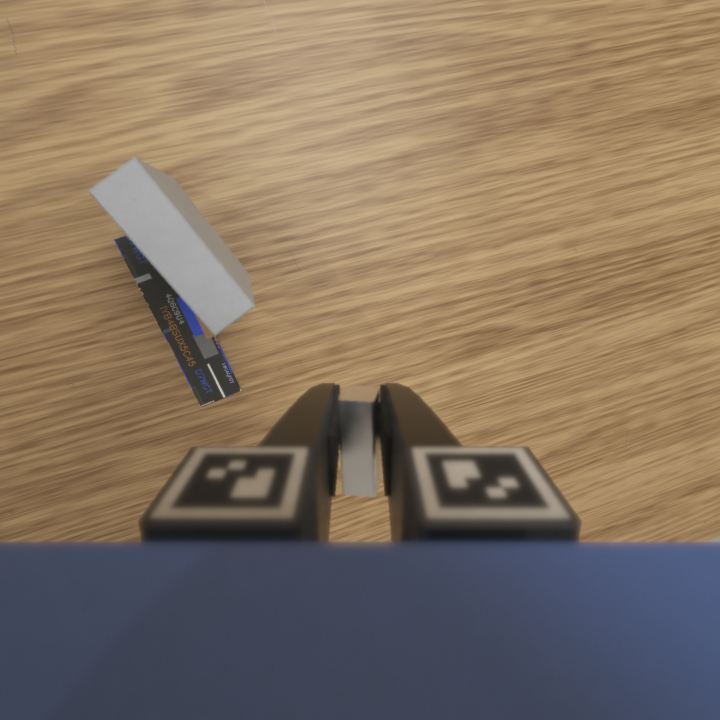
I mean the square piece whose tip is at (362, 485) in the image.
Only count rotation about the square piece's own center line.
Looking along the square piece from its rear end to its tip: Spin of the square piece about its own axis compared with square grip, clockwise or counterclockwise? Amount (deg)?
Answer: 12° clockwise
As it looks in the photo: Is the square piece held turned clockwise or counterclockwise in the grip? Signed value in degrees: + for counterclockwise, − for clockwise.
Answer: -12
